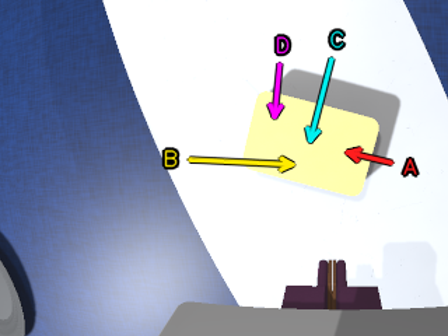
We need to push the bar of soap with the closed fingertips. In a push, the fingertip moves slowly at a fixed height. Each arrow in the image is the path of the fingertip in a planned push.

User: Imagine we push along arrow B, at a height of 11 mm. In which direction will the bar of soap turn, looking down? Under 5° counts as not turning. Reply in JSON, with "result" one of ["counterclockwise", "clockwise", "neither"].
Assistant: {"result": "counterclockwise"}
